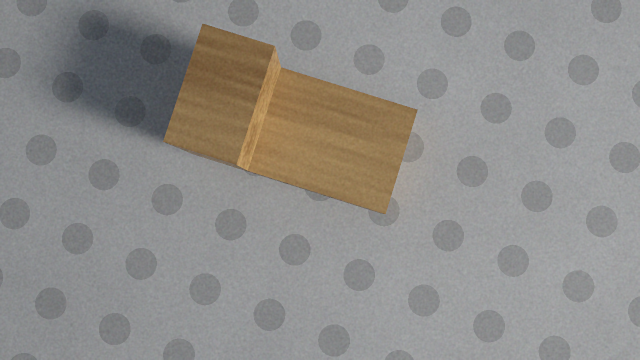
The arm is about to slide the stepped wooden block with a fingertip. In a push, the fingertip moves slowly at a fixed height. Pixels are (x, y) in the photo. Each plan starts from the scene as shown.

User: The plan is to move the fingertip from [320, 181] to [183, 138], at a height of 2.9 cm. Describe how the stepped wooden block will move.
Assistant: It slides, and turns clockwise by about 30° (seen from above).

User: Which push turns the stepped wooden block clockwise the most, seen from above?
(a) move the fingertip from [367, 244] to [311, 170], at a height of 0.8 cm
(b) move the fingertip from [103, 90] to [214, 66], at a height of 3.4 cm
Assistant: (b)

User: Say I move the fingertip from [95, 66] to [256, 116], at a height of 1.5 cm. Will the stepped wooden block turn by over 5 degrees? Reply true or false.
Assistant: false

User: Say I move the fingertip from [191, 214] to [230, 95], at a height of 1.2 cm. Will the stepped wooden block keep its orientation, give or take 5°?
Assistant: No

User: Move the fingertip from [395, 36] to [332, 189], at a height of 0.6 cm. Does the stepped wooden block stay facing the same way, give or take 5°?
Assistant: No

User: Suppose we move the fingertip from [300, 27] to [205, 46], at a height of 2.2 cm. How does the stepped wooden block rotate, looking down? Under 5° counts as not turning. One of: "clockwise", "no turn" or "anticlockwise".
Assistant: anticlockwise

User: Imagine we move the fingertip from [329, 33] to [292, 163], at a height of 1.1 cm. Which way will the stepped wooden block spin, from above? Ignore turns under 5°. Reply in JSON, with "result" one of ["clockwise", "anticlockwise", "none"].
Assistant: {"result": "clockwise"}

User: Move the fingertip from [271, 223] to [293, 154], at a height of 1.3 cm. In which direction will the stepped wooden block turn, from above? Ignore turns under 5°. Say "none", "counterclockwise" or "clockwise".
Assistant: counterclockwise

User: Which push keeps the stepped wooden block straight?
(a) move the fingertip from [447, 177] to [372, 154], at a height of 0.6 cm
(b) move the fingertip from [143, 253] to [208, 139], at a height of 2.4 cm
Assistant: (a)
